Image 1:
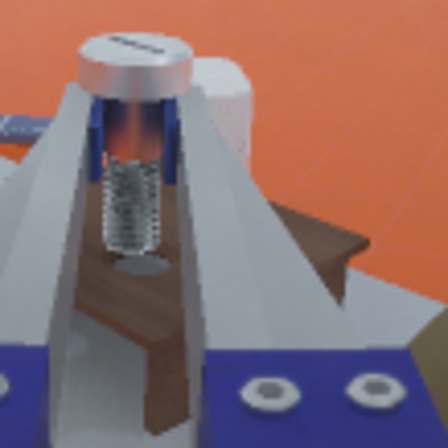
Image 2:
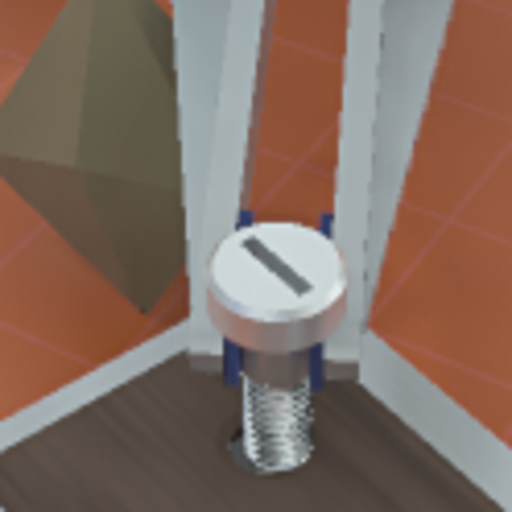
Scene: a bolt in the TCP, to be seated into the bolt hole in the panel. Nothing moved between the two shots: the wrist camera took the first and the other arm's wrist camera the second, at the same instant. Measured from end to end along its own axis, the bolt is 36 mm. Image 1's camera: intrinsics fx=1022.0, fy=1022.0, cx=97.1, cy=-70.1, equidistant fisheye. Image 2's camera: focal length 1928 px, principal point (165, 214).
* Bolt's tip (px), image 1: (130, 243)
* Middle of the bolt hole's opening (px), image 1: (142, 257)
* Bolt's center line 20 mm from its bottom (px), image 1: (133, 137)
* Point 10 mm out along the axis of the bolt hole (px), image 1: (144, 205)
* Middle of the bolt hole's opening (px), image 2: (264, 441)
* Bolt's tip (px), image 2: (278, 446)
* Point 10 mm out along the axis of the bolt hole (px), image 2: (263, 394)
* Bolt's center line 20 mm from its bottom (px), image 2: (277, 350)
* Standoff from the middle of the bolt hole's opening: 1 mm
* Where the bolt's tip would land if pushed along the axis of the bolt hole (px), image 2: (278, 453)
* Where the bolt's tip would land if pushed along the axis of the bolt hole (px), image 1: (130, 251)

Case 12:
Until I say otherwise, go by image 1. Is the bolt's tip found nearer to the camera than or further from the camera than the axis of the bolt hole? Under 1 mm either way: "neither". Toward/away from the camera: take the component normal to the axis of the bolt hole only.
Further

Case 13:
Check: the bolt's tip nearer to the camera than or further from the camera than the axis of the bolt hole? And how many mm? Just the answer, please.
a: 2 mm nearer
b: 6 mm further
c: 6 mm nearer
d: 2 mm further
d
